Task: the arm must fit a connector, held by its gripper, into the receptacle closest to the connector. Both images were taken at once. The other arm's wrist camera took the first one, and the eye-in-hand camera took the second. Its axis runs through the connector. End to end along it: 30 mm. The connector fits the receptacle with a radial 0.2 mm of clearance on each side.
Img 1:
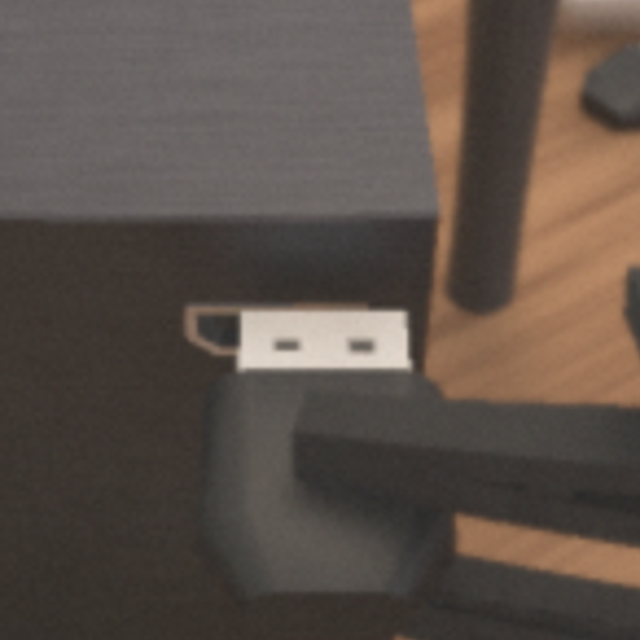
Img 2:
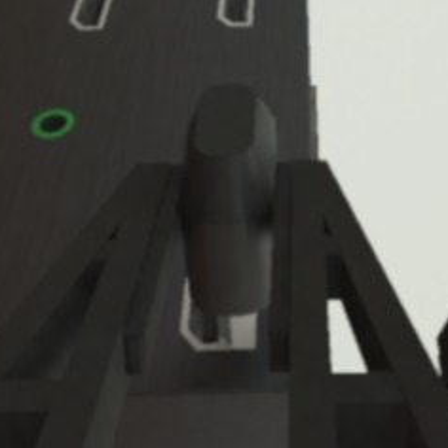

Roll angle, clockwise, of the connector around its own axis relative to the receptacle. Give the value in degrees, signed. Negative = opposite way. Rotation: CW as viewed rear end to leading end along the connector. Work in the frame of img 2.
0.0
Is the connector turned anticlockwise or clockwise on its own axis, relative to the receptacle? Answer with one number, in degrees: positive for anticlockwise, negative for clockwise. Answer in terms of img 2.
0.0
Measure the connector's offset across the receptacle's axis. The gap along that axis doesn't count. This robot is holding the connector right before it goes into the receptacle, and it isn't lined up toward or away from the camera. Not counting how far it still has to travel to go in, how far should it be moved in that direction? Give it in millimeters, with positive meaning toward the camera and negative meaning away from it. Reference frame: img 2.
-4.4 mm
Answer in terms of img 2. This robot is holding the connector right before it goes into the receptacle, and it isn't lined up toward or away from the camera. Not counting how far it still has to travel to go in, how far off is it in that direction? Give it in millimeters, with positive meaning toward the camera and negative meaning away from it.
+4.4 mm
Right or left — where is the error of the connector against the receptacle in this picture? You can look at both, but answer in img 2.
Right
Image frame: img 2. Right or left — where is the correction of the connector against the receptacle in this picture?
Left
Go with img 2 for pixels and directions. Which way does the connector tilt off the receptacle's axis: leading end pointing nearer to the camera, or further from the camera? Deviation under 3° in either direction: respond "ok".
ok
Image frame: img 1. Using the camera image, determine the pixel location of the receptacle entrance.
[276, 330]
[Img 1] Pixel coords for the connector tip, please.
[322, 327]
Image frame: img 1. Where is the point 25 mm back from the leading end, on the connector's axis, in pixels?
[327, 564]
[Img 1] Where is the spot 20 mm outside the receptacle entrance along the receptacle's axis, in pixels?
[280, 509]
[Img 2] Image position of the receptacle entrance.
[209, 295]
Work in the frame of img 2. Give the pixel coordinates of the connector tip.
[239, 301]
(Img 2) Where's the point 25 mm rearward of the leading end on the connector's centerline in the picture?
[228, 150]
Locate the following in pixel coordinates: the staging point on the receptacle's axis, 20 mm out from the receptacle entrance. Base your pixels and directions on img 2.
[197, 185]
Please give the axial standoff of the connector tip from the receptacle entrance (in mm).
3.6 mm
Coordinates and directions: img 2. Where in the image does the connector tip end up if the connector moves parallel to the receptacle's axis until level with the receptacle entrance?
[241, 320]
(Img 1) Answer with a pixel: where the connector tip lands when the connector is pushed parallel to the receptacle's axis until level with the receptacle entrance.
[321, 297]
